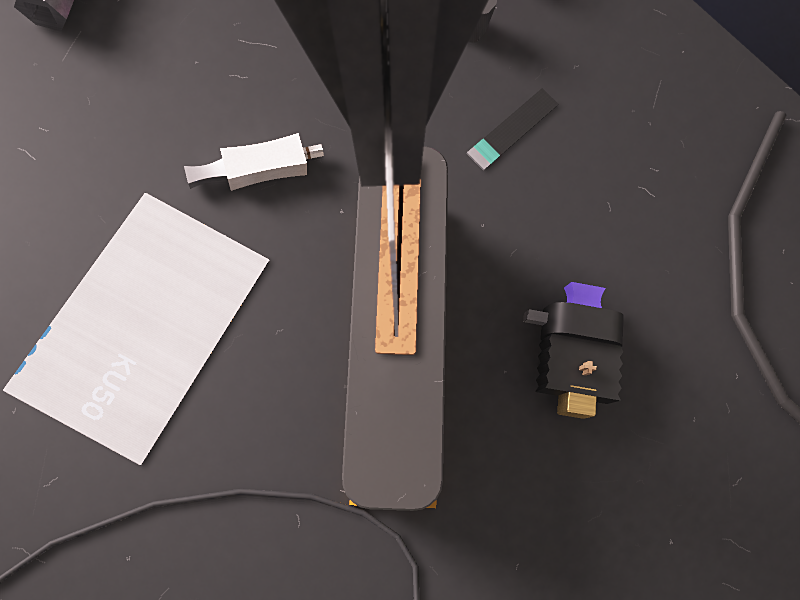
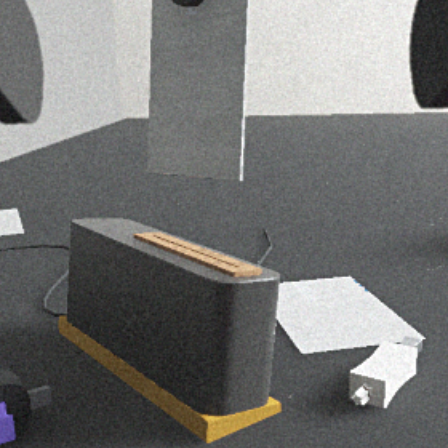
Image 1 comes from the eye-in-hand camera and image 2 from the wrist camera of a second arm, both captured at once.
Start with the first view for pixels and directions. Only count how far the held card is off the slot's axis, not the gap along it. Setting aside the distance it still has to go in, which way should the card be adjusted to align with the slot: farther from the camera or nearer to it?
Farther
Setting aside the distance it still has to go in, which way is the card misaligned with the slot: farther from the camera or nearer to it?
Nearer
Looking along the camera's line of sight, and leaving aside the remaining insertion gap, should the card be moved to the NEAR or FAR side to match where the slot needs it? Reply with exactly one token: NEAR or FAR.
FAR
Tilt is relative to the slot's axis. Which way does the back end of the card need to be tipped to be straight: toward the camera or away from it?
The back end needs to be tipped away from the camera.
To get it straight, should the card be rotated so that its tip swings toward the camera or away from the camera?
Toward the camera
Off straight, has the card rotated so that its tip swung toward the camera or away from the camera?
Away from the camera
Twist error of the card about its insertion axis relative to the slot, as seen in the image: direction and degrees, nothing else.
counterclockwise 4°
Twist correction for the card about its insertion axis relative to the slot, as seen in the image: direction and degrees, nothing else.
clockwise 4°
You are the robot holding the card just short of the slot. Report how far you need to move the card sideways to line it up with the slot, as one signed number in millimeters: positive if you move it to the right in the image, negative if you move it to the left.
+2 mm
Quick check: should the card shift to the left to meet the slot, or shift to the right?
It should shift to the right.
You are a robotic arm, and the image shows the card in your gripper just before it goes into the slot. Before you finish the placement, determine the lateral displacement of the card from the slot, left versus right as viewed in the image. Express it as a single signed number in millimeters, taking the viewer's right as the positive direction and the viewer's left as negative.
-2 mm
